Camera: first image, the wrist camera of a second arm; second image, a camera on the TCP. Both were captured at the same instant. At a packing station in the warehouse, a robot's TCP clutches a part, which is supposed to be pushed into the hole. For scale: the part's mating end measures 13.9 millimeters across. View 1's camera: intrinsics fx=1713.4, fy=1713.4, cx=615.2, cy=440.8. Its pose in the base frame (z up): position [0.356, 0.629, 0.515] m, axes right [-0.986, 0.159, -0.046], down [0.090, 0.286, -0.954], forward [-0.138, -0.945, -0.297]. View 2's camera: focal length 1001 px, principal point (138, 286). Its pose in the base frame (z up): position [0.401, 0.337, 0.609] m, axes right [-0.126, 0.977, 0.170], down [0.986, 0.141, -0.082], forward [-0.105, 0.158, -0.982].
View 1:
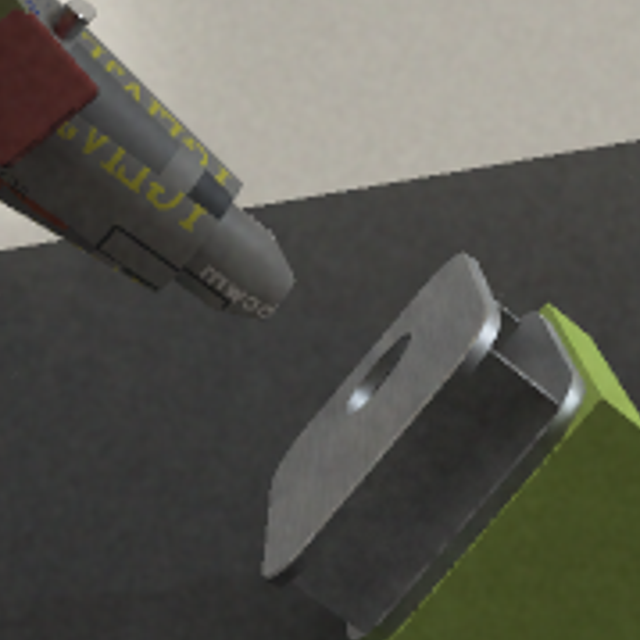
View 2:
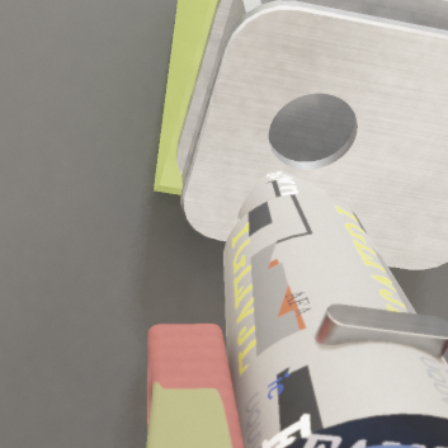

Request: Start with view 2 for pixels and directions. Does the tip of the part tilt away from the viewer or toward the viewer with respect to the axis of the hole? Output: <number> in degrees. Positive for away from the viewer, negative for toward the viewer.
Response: -1

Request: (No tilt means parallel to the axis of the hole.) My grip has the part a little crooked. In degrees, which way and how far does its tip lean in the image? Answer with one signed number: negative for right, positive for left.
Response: 2°

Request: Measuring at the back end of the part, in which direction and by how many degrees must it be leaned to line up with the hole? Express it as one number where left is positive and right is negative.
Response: +2°

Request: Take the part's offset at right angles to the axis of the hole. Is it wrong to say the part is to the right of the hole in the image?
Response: Yes

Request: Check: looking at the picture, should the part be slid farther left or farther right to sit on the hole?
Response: Farther right
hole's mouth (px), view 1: (378, 373)
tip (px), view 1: (278, 299)
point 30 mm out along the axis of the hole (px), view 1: (208, 242)
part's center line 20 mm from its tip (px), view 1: (165, 212)
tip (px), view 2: (276, 192)
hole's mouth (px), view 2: (312, 132)
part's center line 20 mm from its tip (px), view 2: (301, 276)
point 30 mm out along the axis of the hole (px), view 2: (346, 244)
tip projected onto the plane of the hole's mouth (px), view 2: (262, 133)
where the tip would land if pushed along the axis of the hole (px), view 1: (368, 369)
